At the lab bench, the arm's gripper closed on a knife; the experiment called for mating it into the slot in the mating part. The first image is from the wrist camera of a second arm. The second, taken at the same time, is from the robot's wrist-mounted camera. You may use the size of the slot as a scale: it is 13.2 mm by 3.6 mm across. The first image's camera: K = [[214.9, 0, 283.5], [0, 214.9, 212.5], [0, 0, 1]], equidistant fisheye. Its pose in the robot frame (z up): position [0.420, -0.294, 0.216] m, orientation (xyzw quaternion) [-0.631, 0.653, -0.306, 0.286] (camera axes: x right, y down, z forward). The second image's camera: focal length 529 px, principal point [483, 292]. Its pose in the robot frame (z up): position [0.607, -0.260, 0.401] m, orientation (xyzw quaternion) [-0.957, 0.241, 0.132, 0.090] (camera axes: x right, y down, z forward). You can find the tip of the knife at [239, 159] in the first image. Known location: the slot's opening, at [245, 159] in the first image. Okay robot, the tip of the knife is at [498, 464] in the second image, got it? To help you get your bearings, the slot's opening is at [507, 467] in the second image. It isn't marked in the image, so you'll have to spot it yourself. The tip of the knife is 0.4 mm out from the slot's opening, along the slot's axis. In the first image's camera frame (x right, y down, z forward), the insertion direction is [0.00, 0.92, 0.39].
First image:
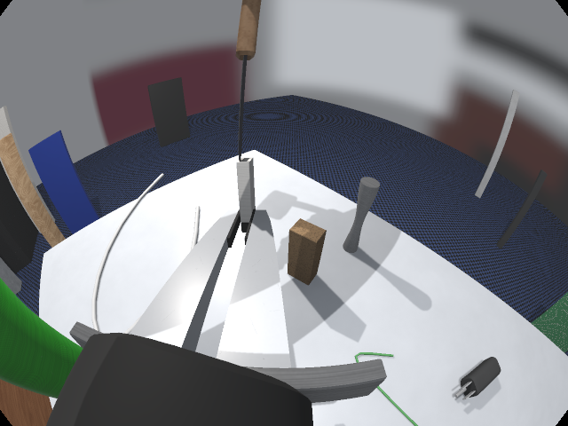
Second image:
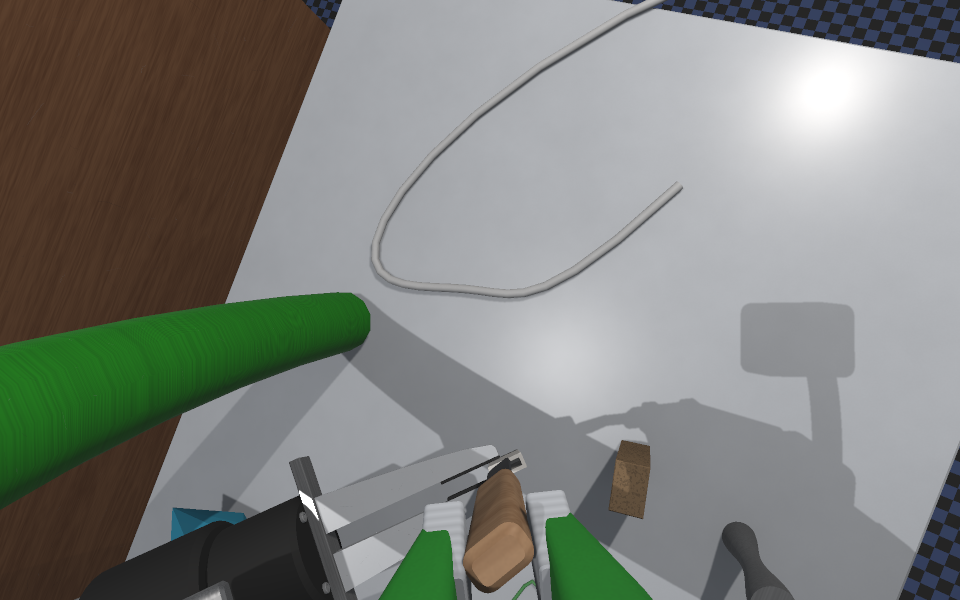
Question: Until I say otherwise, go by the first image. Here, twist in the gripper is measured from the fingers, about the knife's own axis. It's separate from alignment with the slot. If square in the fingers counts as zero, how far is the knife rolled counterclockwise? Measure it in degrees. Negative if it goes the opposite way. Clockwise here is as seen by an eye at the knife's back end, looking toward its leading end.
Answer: +31

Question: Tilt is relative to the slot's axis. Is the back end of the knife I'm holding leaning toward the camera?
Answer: Yes.

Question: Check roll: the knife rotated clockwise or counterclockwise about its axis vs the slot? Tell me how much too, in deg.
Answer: 14° counterclockwise

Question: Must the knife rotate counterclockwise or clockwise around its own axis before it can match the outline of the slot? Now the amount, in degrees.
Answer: 14° clockwise

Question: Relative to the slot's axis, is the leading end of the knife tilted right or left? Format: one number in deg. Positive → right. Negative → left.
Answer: -4

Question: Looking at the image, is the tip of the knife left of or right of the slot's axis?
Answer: left

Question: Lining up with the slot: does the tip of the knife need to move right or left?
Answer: right

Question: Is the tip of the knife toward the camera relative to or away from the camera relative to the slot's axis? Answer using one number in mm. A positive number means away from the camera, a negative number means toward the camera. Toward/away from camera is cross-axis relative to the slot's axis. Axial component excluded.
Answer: -2.4
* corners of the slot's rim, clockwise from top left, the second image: [492, 469], [518, 457], [522, 464], [495, 477]
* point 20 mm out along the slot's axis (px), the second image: [508, 470]
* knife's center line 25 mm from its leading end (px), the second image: [498, 473]
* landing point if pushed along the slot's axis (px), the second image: [498, 464]
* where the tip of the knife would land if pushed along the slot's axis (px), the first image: [239, 160]

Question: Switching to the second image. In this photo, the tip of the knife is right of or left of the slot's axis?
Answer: left

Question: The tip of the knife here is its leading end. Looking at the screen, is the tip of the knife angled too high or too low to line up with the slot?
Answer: Too high
